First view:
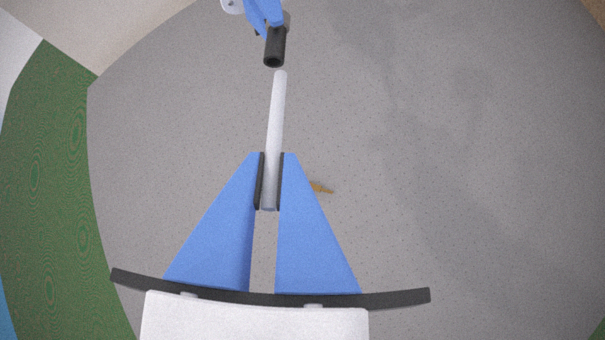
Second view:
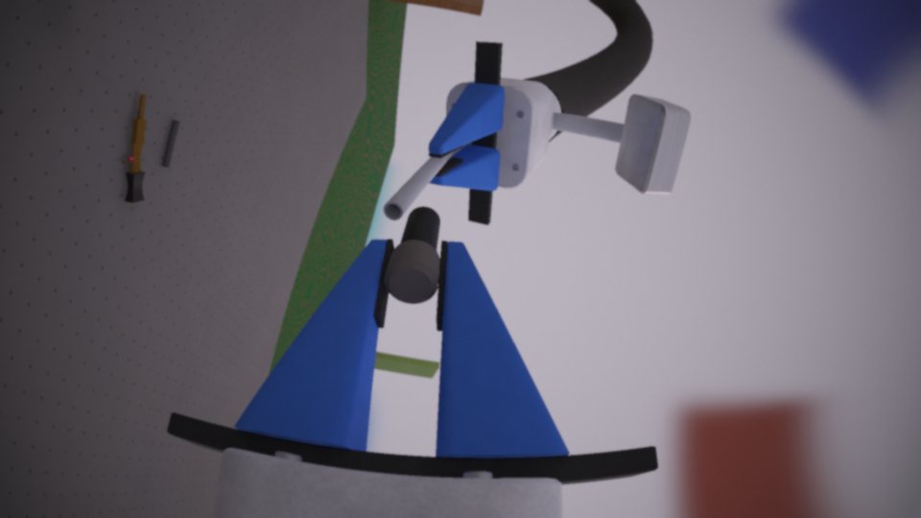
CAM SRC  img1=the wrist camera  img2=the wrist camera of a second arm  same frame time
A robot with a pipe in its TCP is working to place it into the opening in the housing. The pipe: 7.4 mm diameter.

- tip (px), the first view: (280, 74)
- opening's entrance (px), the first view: (273, 62)
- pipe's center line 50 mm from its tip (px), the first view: (273, 150)
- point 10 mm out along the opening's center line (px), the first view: (272, 76)
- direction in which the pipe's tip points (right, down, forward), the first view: [0.02, -0.92, 0.40]
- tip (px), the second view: (393, 211)
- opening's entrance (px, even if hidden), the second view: (423, 221)
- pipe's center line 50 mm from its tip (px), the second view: (431, 167)
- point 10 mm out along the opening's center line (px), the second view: (426, 209)
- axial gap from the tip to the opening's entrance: 0.9 mm
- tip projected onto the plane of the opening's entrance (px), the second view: (392, 212)
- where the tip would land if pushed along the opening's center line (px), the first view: (280, 73)

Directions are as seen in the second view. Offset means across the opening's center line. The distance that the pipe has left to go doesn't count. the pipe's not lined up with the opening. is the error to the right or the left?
to the left

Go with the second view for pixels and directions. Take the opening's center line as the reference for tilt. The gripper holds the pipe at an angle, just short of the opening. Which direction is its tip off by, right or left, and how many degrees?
Left, 11 degrees

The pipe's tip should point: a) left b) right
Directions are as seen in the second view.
b

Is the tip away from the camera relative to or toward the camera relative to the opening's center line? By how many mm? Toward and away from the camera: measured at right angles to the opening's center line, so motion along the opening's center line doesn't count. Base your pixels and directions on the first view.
away, 10.5 mm
